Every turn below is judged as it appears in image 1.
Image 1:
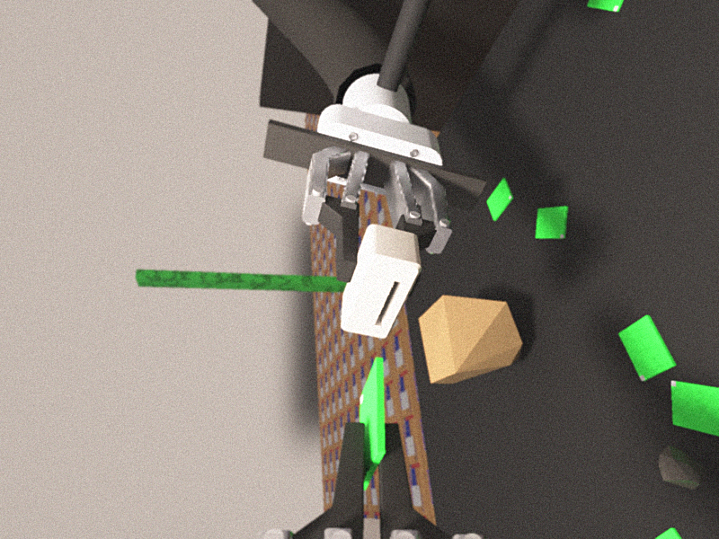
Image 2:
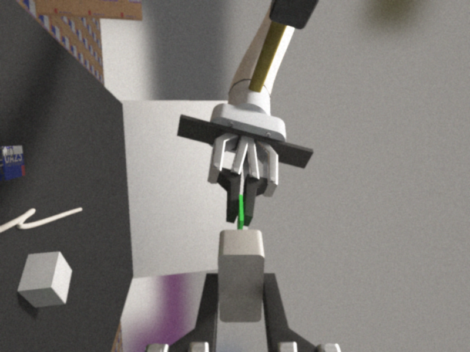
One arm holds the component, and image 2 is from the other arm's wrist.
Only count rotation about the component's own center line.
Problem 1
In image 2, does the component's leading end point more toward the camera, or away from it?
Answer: toward

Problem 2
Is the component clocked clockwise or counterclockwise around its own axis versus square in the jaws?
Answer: clockwise
